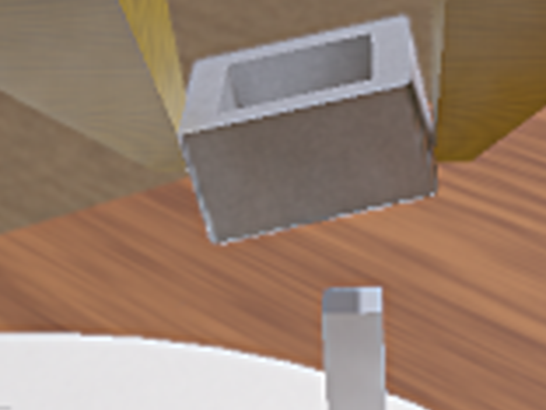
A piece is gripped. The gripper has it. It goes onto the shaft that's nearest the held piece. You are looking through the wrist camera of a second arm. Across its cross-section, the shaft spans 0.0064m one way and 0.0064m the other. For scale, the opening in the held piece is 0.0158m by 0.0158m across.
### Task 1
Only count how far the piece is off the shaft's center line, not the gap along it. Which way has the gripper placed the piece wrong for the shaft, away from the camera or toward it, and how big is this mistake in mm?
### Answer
Away from the camera, 1.5 mm.
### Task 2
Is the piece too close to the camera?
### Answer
No.
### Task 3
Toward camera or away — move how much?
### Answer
1.5 mm toward the camera.
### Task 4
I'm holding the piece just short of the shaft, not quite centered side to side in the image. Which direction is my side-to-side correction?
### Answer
Rightward.
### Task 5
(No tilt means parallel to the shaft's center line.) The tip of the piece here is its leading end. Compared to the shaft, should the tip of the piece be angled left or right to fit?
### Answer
Left.
